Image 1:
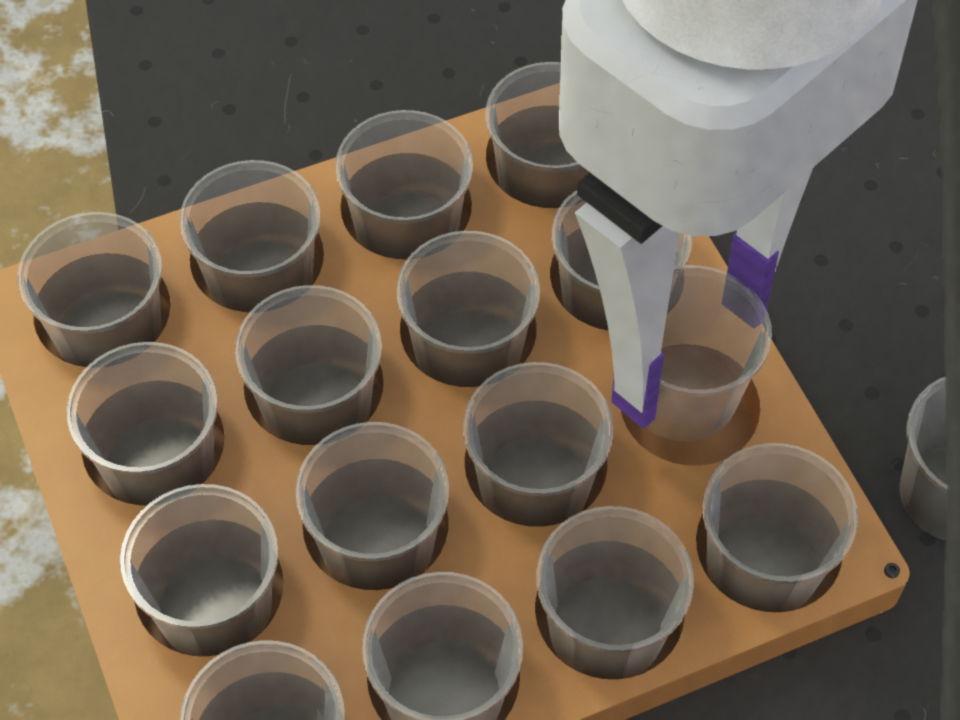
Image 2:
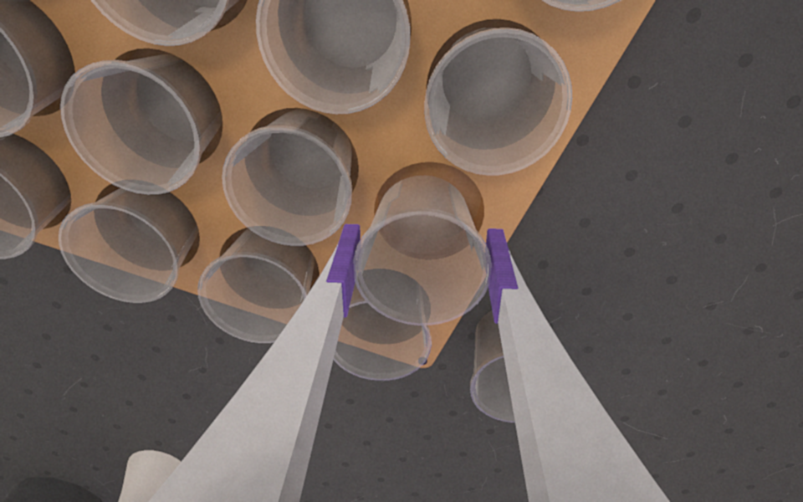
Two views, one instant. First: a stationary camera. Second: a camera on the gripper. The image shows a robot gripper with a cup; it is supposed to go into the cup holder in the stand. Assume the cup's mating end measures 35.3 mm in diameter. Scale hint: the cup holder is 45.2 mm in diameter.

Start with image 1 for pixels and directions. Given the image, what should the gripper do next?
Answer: It's lined up and straight, so slide it straight in.
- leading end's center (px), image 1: (682, 392)
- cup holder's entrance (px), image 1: (690, 403)
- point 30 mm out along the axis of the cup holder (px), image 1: (700, 355)
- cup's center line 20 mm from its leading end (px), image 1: (688, 360)
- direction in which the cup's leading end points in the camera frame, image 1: [-0.01, 0.52, 0.85]
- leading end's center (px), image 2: (423, 216)
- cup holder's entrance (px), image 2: (428, 213)
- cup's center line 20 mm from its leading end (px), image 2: (422, 243)
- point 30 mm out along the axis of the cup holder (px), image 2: (428, 253)
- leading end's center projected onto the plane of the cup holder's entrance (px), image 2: (423, 208)
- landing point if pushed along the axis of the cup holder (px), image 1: (679, 403)

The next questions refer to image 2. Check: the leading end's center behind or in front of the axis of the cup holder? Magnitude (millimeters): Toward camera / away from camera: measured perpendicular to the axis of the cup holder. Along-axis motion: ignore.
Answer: in front, 2 mm
